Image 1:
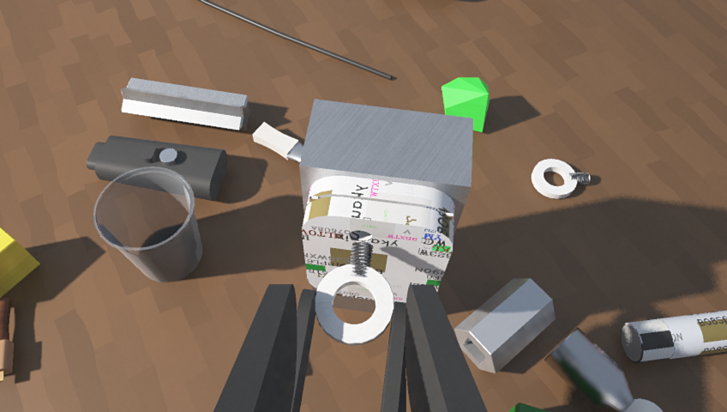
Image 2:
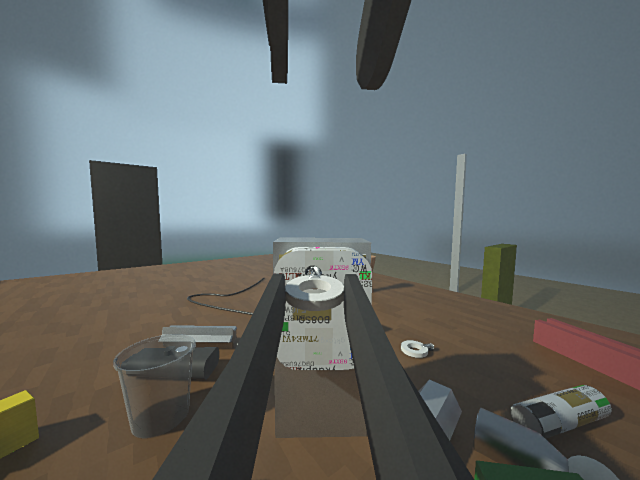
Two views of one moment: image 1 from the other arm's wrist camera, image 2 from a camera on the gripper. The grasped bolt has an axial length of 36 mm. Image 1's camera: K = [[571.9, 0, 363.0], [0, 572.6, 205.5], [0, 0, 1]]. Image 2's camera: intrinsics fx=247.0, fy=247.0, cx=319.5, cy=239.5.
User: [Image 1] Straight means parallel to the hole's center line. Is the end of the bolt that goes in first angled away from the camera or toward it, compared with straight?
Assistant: toward

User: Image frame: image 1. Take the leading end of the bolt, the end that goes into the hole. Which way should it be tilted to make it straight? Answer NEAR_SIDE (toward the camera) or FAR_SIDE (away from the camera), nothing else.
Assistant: FAR_SIDE
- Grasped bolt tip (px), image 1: (362, 244)
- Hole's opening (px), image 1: (360, 236)
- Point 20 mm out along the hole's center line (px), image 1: (353, 286)
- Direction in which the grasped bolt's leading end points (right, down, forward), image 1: [0.13, -0.91, 0.39]
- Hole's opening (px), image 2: (312, 272)
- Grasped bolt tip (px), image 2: (314, 273)
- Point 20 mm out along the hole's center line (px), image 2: (312, 282)
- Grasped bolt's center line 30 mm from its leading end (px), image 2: (314, 299)
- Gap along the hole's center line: 3.5 mm
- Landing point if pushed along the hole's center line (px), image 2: (314, 271)
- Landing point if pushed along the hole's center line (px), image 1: (364, 235)

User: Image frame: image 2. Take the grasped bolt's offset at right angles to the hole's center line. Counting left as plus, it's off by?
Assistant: -1.2 mm

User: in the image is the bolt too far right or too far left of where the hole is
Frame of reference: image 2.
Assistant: too far right
